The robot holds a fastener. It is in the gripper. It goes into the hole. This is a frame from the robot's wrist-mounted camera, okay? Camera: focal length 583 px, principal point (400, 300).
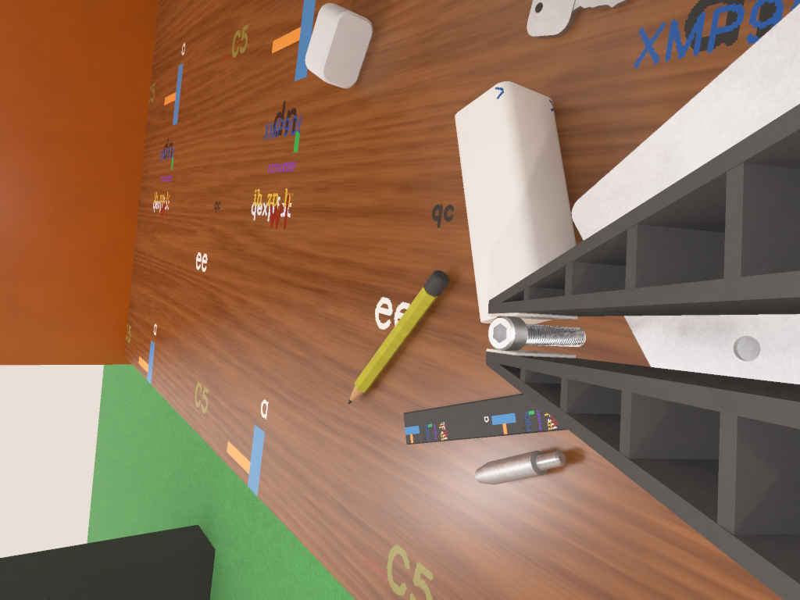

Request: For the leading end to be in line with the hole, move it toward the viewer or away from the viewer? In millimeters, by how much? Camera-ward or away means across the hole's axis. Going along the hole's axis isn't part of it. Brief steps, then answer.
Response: Leading end at (578, 337), hole at (746, 348)
Gap along the axis ≈ 7.5 mm
Pushed straight in, it lands at (592, 337)
Its miss has a component of 151.9 px away from the viewer
Scale that way ≈ 3.43 px/mm
Offset = 151.9 / 3.43 = 44.3 mm
So: toward, 44.3 mm
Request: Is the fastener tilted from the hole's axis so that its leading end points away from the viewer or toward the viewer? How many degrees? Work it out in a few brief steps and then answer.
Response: If it were straight, the fastener would be seen about 36° from end-on
It's seen about 34° from end-on
Its back end leans 36 - 34 = 2° toward the viewer, so its leading end points away from the viewer
So: away, 2 deg
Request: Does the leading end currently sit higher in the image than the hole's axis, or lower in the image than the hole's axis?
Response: higher
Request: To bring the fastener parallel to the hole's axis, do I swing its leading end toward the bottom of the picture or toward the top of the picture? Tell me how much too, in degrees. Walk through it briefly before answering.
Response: Leading end at (578, 337)
30 mm back along its center line: (512, 333)
If it were straight, that would be at (509, 334)
The difference has a component of 1.1 px toward the top of the picture
At about 3.7 px/mm, that's 1.1 / 3.7 = 0.3 mm
Its back end leans asin(0.3 / 30) = 1° that way, so its leading end points toward the bottom of the picture
So: up, 1 deg
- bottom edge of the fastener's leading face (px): (577, 346)
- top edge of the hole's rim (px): (746, 335)
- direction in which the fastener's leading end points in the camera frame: [0.78, 0.07, 0.62]
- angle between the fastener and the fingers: 63 deg
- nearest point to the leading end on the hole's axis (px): (732, 348)
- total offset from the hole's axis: 44.3 mm
